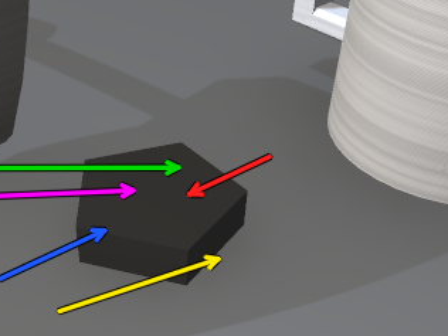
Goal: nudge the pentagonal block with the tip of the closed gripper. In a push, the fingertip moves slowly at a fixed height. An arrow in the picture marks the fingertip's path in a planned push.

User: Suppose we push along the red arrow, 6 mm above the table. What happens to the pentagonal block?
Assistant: It slides along with almost no turn.
